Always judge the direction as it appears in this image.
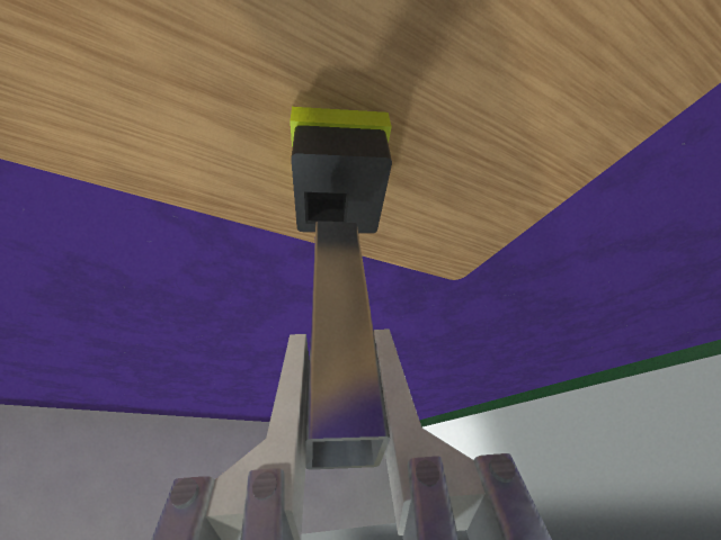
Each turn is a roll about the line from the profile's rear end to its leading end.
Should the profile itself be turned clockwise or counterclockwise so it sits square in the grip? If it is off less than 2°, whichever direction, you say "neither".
counterclockwise
